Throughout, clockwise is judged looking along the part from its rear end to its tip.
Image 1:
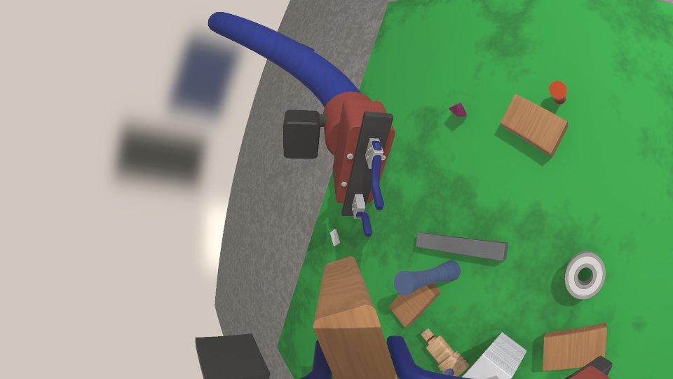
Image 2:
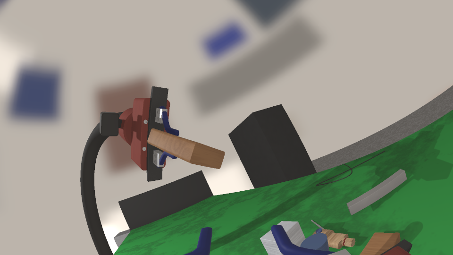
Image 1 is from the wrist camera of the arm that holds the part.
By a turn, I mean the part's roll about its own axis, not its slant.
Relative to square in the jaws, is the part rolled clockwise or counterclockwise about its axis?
counterclockwise
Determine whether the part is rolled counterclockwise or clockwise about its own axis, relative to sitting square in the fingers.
counterclockwise
